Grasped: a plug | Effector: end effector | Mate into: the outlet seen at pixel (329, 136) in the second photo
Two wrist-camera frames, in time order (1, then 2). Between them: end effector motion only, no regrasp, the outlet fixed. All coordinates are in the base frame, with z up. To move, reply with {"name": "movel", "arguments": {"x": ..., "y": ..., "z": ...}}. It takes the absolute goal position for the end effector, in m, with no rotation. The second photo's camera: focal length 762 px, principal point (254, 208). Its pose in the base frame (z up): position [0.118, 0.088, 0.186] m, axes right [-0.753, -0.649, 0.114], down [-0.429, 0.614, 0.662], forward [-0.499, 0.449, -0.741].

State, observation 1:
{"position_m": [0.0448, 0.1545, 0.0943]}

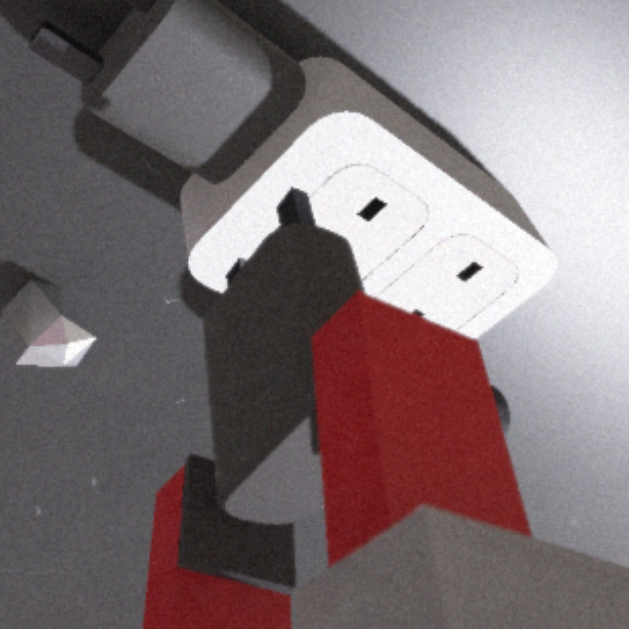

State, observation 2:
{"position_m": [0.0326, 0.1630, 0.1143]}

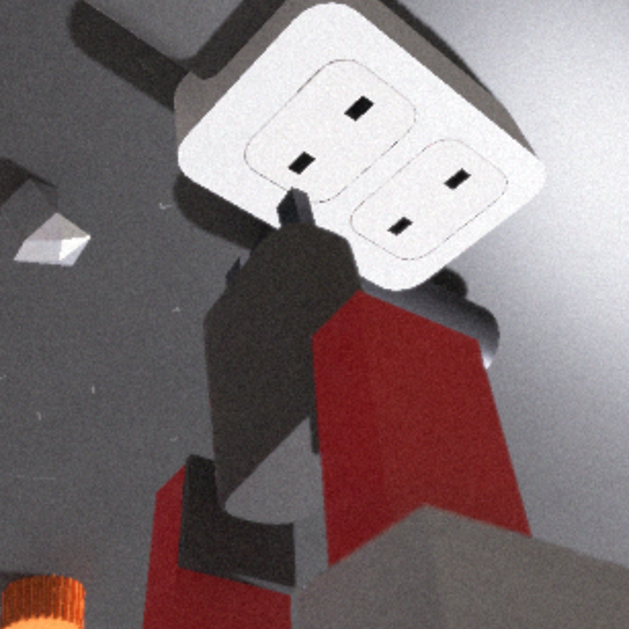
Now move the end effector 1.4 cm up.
{"name": "movel", "arguments": {"x": 0.0326, "y": 0.1630, "z": 0.1283}}
